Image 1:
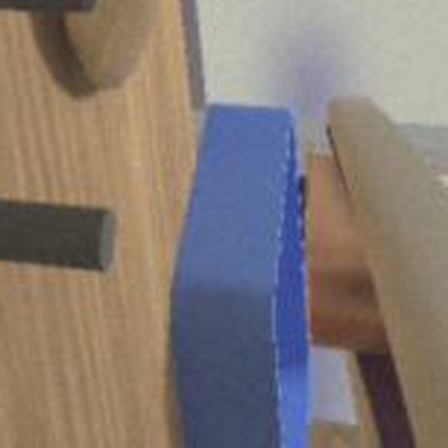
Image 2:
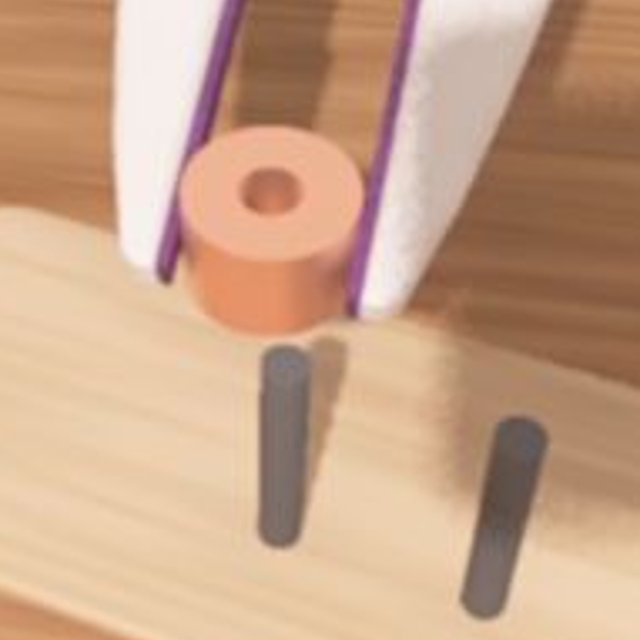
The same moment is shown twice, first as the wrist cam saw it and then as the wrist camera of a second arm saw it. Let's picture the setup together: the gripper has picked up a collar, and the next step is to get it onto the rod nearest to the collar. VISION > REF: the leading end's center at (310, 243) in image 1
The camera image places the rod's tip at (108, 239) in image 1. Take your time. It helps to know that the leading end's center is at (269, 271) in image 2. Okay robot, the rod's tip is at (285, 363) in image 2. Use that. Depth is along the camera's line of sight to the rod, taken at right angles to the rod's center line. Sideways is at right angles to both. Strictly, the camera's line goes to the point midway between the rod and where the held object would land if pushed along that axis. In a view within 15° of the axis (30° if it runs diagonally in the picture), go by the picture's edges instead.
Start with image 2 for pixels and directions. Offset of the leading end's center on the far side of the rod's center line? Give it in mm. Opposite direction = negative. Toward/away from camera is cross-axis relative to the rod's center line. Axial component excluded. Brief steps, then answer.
Image 2: leading end at (269, 271), rod at (285, 363)
Image 1: leading end at (310, 243), rod at (108, 239)
Let g be the gap along the axis, d the offset away from image 2's camera, and s the offset to the right in image 2
s ≈ -2.0 mm
In image 2 it looks 9.6 mm out along the axis: 0.6 g + 0.8 d + 0.01 s = 9.6
In image 1 it looks 20.6 mm out along the axis: 0.97 g - 0.15 d - 0.2 s = 20.6
Solving: g = 20.3 mm, d = -3.2 mm
Answer: -3.2
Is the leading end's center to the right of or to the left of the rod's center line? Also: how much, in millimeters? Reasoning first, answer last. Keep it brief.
Leading end at (269, 271), rod at (285, 363)
Gap along the axis ≈ 20.4 mm
Pushed straight on, it lands at (267, 386)
Its miss has a component of 17.7 px left
Scale that way ≈ 8.75 px/mm
Offset = 17.7 / 8.75 = 2.0 mm
Answer: Left, 2.0 mm
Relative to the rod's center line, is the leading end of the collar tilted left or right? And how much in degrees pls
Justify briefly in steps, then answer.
Leading end at (269, 271)
10 mm back along its center line: (270, 206)
If it were straight, that would be at (270, 206)
The difference has a component of 0.0 px right
At about 10.07 px/mm, that's 0.0 / 10.07 = 0.0 mm
Its tail end leans asin(0.0 / 10) = 0° that way
Answer: 0°
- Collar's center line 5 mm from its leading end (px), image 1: (361, 248)
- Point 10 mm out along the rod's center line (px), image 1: (203, 249)
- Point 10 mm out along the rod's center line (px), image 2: (287, 309)
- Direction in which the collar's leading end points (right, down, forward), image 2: [0.03, 0.65, 0.76]
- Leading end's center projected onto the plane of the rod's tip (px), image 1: (117, 225)
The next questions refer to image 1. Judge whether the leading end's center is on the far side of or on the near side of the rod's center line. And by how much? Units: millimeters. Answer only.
Far side, 3.6 mm
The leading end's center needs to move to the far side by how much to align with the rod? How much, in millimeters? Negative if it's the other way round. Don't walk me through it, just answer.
-3.6
